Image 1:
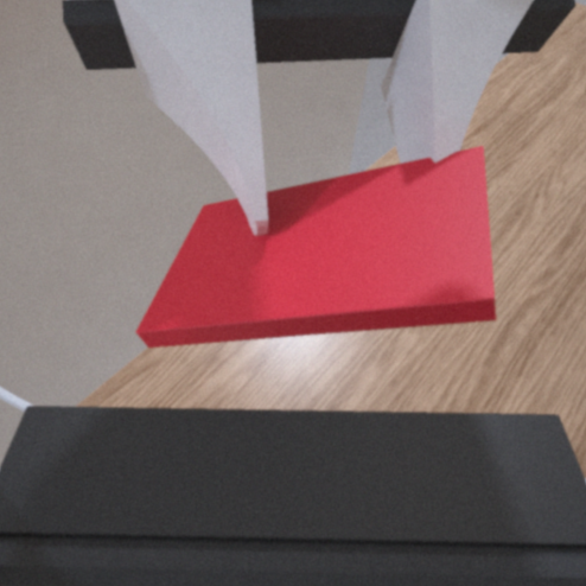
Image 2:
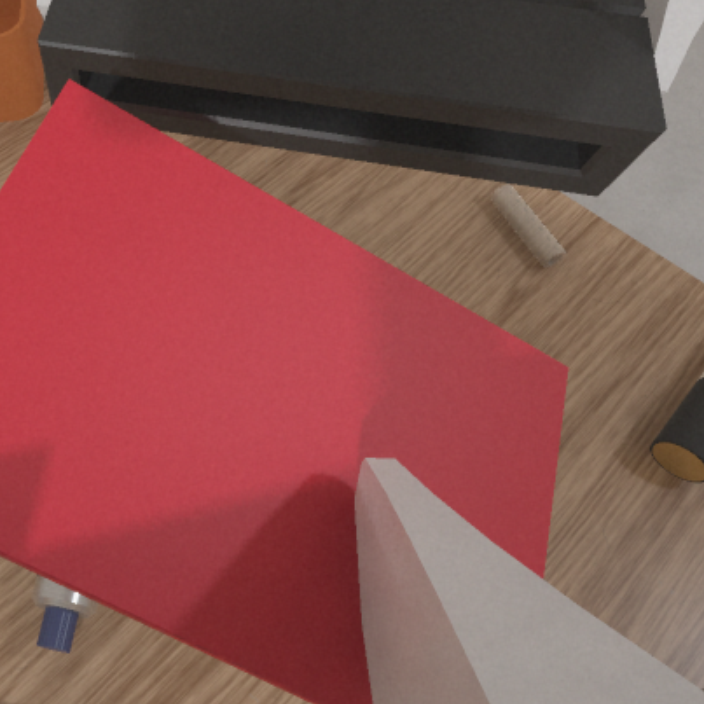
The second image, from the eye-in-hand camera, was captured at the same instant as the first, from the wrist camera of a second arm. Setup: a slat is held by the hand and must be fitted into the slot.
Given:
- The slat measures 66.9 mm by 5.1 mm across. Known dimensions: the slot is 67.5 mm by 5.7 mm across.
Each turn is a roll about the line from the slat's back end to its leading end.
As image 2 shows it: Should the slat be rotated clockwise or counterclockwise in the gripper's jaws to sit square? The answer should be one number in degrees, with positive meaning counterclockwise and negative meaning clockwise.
22
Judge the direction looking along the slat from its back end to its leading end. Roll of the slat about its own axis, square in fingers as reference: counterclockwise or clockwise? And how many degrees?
Clockwise, 22°
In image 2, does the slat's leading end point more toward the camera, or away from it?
Away
